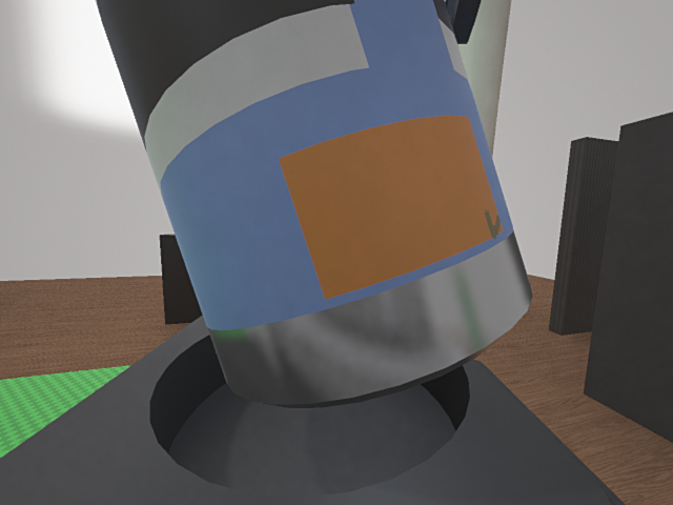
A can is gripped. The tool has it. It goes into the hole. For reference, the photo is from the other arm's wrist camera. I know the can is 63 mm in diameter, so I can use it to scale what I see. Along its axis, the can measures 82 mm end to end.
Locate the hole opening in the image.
[317, 352]
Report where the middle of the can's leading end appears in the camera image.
[369, 318]
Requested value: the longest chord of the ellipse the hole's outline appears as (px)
321 px
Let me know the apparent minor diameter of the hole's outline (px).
186 px
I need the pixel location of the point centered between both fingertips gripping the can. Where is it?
[285, 33]
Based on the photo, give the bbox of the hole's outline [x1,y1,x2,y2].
[149, 307, 468, 494]
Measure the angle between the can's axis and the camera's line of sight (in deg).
72 degrees
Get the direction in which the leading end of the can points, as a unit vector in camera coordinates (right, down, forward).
[0.31, 0.95, 0.03]
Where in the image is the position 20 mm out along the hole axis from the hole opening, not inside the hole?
[315, 272]
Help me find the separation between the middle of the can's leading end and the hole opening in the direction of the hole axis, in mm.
9.6 mm
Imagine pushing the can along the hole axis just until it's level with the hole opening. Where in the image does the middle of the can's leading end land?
[369, 357]
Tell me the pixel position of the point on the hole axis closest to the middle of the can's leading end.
[316, 315]
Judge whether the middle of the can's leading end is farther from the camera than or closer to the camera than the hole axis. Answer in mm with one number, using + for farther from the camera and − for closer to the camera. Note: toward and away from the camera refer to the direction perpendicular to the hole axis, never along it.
-2.3
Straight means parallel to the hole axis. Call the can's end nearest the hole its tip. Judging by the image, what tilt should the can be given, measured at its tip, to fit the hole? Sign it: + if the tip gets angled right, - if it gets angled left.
-18°
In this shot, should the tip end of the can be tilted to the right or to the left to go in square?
It should be tilted to the left.
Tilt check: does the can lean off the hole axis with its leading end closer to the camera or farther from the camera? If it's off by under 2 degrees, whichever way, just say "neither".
closer
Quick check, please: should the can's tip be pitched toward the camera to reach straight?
No
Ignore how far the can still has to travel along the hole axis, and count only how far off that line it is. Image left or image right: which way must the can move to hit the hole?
Image left
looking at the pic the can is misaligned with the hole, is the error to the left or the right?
to the right
